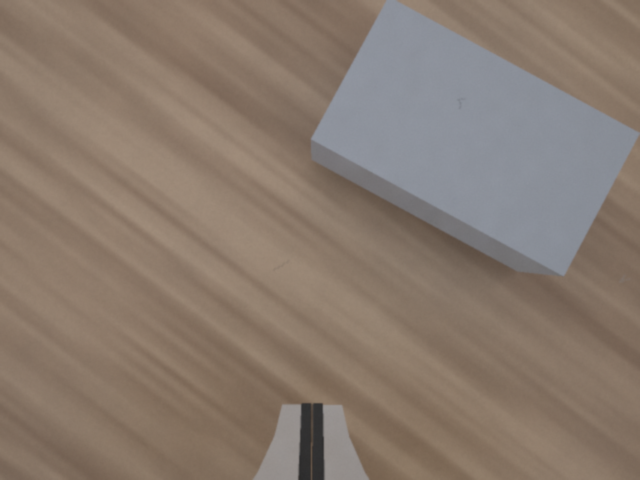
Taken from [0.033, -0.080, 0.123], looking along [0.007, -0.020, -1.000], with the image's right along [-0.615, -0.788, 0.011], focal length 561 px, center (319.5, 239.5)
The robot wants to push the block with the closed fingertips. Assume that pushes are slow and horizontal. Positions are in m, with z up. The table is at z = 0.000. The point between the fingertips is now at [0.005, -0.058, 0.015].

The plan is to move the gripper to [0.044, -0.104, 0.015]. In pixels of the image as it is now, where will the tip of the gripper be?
[376, 127]

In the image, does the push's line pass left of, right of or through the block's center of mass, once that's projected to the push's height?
Left of it

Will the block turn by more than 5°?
Yes.
